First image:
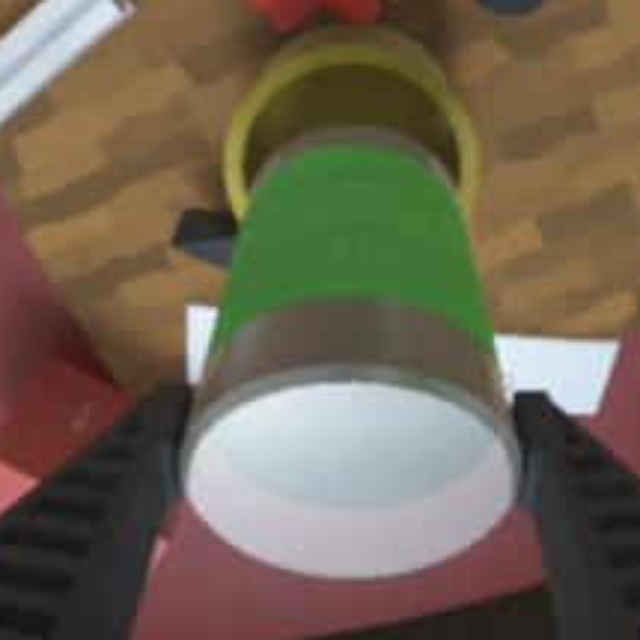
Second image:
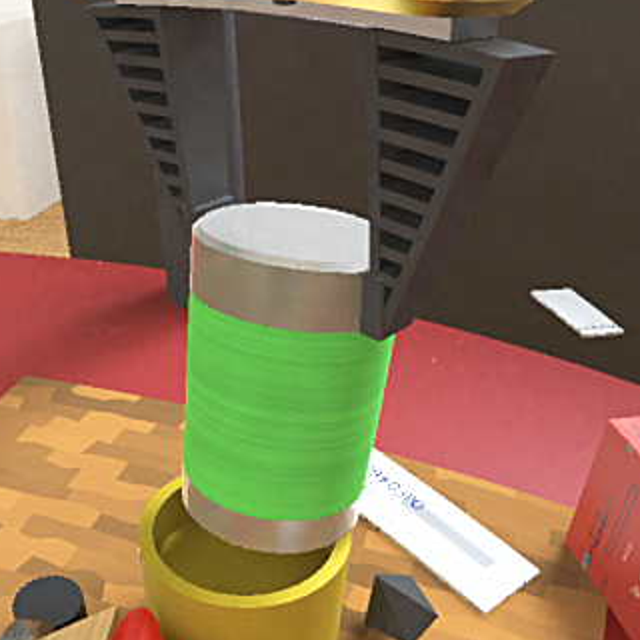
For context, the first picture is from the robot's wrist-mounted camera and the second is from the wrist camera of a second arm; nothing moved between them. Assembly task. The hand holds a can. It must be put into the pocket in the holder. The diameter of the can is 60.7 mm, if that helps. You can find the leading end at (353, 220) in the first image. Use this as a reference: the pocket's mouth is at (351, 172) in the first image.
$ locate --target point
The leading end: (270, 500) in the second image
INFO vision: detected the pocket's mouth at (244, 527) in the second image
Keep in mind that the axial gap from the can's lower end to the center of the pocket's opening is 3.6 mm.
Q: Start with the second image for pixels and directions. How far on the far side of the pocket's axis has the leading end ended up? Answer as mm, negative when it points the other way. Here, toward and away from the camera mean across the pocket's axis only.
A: 10.0
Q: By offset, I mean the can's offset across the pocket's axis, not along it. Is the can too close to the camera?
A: No.
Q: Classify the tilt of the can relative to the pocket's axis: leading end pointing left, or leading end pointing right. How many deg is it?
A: left, 5 degrees
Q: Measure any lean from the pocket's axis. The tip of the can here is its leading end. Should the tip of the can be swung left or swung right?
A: It should be swung right.
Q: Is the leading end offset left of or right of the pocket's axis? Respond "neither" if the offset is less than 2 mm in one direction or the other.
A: right
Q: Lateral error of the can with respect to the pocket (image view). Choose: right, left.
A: Right
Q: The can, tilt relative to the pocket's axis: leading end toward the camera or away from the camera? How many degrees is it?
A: toward, 5 degrees
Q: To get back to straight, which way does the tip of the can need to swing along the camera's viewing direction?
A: Away from the camera
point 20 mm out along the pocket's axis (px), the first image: (350, 198)
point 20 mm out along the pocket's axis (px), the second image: (244, 482)
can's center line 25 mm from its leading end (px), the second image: (278, 439)
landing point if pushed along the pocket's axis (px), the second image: (270, 508)
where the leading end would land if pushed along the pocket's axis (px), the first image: (353, 215)
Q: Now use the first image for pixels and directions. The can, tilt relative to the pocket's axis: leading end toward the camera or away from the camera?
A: toward
